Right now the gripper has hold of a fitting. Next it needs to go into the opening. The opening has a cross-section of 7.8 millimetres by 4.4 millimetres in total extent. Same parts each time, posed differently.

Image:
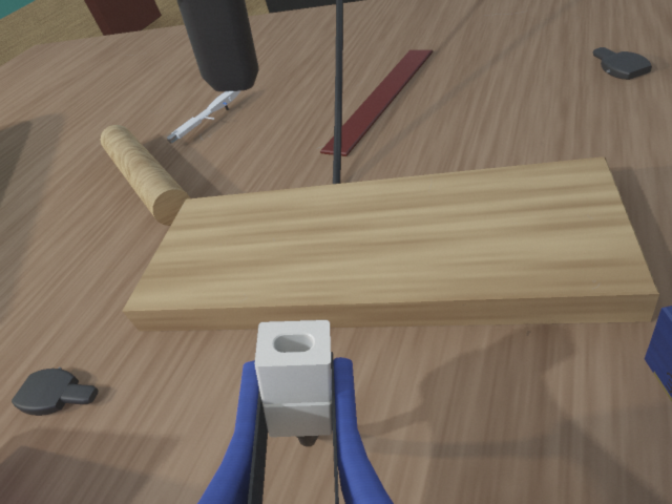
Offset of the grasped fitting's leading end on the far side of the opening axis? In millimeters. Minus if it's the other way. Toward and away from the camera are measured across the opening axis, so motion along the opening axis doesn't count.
-0.8

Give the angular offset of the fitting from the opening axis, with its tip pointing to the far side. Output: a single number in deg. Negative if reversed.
+12.8

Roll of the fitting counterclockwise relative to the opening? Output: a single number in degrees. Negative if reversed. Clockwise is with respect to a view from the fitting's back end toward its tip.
-1.7

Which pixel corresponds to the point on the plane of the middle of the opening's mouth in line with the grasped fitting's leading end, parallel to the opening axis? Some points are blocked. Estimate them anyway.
[272, 348]

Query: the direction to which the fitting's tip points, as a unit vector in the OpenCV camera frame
[0.06, 0.58, 0.81]

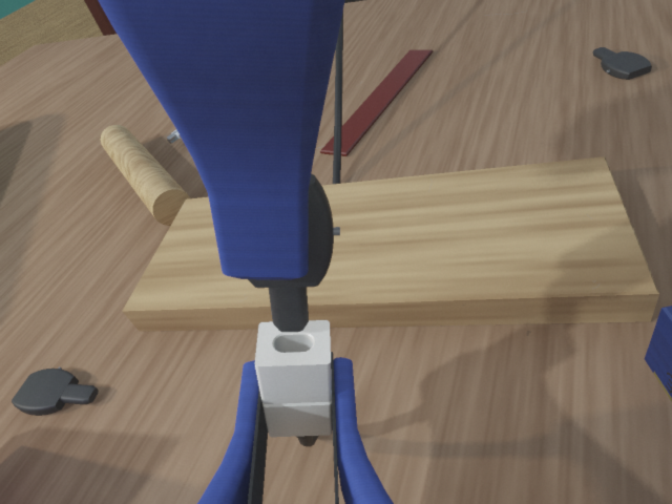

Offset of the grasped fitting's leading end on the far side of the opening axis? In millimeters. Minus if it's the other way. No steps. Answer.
+2.0

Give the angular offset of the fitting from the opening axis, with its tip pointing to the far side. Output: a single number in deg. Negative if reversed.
-4.8

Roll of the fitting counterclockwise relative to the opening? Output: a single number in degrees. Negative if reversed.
-1.3

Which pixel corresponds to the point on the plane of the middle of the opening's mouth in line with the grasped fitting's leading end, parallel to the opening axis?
[292, 334]

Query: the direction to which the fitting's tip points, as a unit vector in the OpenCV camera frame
[0.01, 0.81, 0.59]

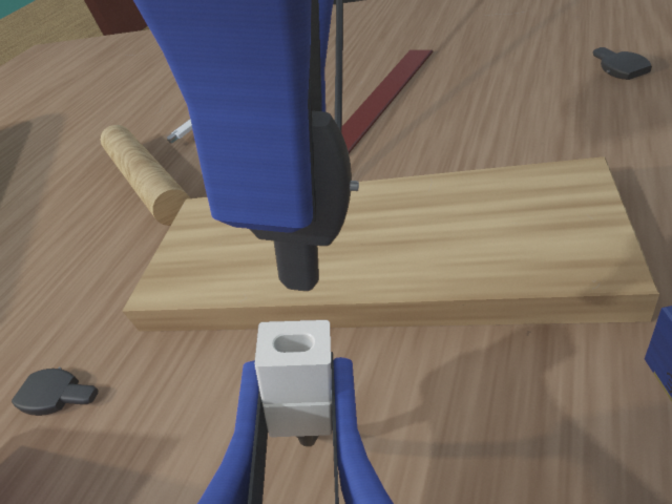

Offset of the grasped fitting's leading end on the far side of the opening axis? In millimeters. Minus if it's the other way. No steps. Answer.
-0.6

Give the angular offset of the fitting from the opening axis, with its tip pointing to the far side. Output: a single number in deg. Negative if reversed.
+3.9

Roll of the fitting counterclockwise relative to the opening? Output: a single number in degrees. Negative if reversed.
-11.4

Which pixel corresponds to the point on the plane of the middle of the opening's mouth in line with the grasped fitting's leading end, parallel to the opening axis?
[304, 343]

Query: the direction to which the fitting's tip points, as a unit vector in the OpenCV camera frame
[0.01, 0.71, 0.71]

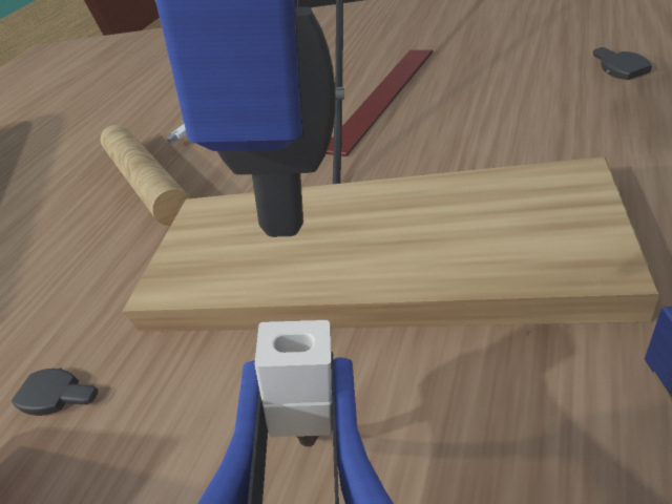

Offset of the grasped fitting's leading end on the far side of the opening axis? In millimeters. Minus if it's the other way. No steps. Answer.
0.0

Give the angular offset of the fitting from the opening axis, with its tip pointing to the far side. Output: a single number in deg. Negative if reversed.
0.0

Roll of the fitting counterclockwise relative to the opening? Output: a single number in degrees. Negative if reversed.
0.0

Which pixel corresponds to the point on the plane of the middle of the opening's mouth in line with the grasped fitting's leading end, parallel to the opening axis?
[293, 342]

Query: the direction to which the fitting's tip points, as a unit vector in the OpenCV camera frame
[0.01, 0.75, 0.66]

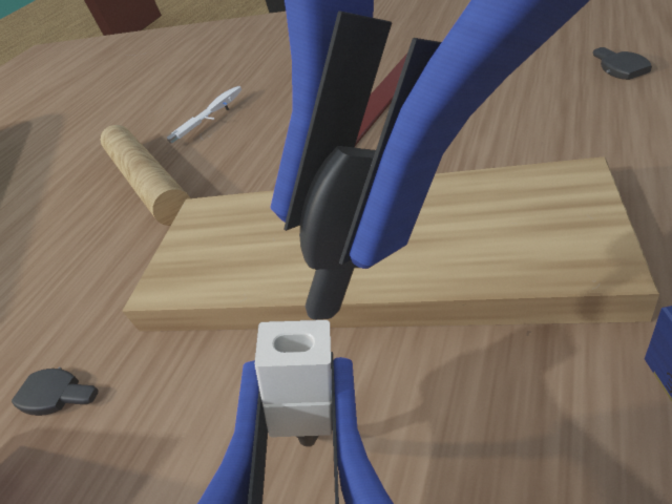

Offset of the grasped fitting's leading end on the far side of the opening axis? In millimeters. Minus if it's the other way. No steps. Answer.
+0.2

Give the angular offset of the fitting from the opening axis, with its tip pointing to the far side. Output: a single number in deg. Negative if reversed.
-9.5

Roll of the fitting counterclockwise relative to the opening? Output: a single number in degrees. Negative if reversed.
+22.3

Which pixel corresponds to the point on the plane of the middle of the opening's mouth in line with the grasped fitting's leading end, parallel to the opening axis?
[321, 339]

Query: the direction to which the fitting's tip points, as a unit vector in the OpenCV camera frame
[-0.27, 0.84, 0.48]

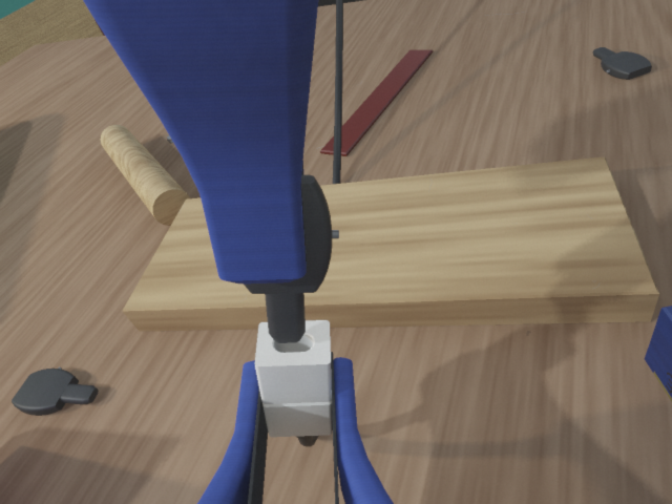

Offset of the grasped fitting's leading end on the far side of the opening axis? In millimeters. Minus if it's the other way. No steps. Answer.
-0.9

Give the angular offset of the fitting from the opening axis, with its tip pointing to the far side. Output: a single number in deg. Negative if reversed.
-10.1

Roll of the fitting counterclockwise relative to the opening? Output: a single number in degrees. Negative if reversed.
0.0

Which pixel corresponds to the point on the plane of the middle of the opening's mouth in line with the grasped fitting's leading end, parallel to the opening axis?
[288, 346]

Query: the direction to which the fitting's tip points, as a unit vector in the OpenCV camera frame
[0.00, 0.86, 0.51]
